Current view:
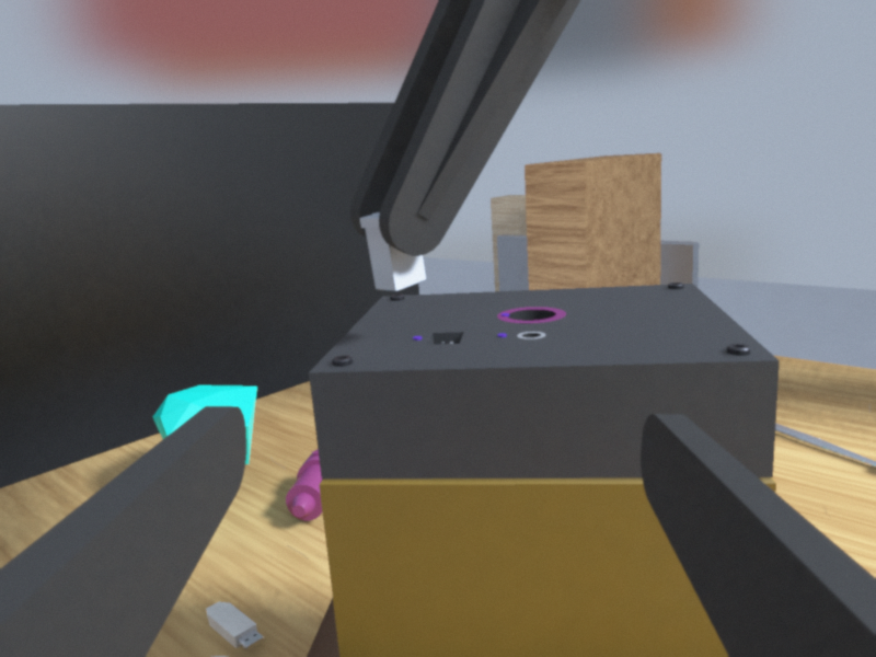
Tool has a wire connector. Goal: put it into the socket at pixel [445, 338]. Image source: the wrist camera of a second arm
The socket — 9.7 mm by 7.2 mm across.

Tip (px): [401, 285]
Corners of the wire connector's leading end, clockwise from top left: [376, 289], [405, 278], [426, 280], [396, 291]
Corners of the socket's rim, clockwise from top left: [432, 333], [463, 331], [459, 343], [426, 344]
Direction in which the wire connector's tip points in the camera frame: [0.14, 0.94, 0.30]
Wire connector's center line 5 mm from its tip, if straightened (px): [399, 262]

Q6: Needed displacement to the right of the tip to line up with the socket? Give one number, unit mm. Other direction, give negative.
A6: 8.9

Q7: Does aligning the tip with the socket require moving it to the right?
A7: Yes

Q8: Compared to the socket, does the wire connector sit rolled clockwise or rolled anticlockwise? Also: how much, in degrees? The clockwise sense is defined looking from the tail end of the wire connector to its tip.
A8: Clockwise, 36.3 degrees

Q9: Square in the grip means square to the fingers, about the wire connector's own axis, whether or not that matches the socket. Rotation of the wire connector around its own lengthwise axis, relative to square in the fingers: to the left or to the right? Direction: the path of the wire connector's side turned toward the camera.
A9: Right
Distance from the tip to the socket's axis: 9.0 mm
